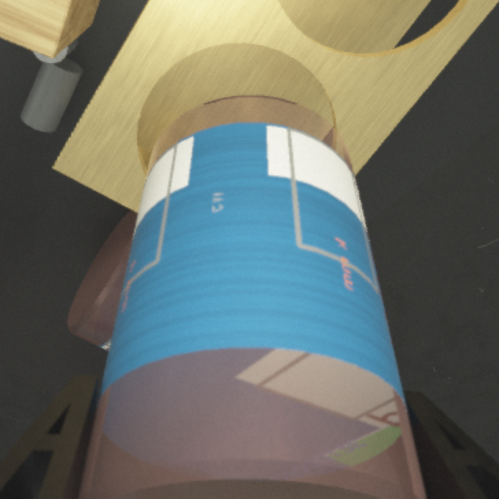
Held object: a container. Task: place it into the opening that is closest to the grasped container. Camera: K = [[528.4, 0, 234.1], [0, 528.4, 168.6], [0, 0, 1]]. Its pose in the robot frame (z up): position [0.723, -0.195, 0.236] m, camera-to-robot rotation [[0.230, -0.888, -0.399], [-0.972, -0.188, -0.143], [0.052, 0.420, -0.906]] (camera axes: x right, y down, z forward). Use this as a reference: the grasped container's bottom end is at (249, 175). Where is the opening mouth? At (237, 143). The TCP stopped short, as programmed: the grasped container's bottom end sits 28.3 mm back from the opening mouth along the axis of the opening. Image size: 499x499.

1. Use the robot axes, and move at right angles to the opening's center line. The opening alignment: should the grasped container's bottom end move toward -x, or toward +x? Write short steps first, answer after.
Move to the right ≈ -2.3 mm, along [0.38, -0.92, 0.00]
Move further from the camera ≈ 0.1 mm, along [-0.92, -0.38, 0.00]
x: -2.3 × 0.38 + 0.1 × -0.92 = -1.0 mm
Answer: -x
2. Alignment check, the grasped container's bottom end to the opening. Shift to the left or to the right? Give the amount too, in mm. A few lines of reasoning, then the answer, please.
Leading end at (249, 175), opening at (237, 143)
Gap along the axis ≈ 28.3 mm
Pushed straight in, it lands at (243, 142)
Its miss has a component of 6.2 px to the right
Scale that way ≈ 2.7 px/mm
Offset = 6.2 / 2.7 = 2.3 mm
Answer: 2.3 mm left
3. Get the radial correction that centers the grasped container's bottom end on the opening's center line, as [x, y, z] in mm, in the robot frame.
[-1.0, 2.1, 0.0]
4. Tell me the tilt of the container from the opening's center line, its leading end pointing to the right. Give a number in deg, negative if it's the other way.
7
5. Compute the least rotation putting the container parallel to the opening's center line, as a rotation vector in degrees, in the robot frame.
[0, 17, 0]
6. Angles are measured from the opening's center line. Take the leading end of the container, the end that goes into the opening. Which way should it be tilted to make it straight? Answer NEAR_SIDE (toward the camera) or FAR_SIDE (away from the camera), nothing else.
FAR_SIDE
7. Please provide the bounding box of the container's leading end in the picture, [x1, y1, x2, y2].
[156, 97, 344, 236]
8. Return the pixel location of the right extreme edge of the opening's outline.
(336, 126)
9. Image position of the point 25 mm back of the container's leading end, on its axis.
(250, 233)
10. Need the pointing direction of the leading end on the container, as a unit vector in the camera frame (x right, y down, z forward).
[0.02, -0.67, 0.75]
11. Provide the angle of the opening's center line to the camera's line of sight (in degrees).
22
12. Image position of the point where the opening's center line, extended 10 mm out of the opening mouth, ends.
(239, 154)
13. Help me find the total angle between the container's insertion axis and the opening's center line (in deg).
17
